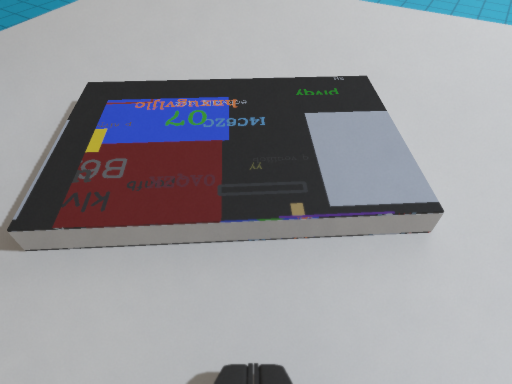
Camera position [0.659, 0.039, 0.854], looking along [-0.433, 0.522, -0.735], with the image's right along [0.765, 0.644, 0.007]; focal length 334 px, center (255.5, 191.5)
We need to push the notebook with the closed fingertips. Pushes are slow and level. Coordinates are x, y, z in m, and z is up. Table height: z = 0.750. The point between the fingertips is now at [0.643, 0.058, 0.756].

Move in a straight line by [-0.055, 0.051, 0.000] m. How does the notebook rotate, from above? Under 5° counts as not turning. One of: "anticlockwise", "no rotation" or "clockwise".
no rotation

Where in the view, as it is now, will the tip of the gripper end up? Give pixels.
[233, 175]

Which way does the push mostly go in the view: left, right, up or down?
up

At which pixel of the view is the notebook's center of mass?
[231, 145]
